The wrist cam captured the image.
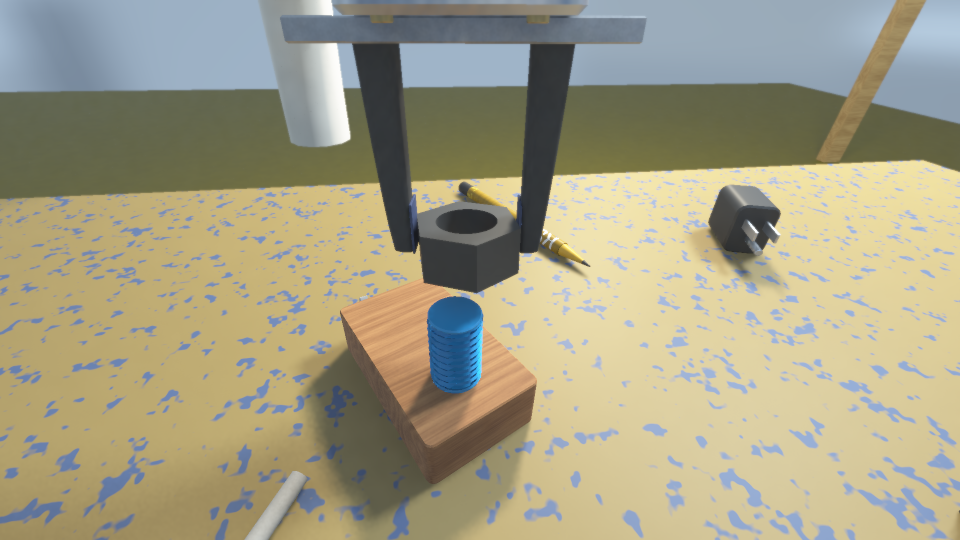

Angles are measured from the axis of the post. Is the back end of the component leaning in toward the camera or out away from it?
away
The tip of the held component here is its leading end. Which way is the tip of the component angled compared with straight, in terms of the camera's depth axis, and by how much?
Toward the camera, 5°
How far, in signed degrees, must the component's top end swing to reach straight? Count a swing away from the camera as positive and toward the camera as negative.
-5°
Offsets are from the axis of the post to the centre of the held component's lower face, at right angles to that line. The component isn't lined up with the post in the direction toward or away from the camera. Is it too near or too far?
Too far
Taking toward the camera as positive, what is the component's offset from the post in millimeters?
-11.1 mm
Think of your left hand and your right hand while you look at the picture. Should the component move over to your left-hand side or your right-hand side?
It should move over to the left-hand side.
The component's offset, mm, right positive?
4.5 mm
